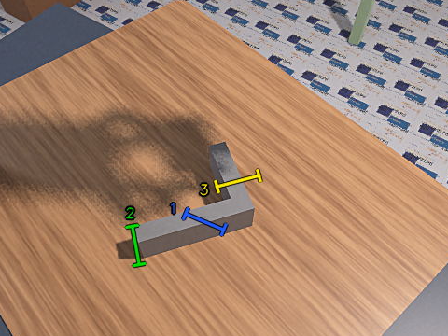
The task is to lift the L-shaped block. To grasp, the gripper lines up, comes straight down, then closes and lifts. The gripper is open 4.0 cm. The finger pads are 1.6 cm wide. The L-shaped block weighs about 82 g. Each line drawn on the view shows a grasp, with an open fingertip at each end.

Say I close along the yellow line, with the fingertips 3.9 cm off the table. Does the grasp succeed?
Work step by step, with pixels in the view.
Open fingertips: [217, 186] and [258, 175]
Way in: clear.
Between the pads: nothing. They close 0.6 cm short of it.
Answer: No
